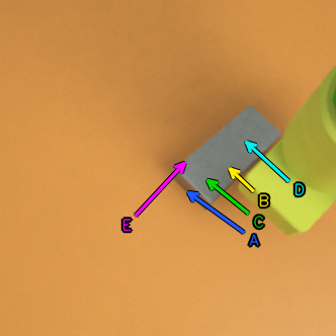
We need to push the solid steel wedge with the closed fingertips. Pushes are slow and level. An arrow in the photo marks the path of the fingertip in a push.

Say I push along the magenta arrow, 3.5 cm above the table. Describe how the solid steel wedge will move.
It slides, and turns clockwise by about 10° (seen from above).
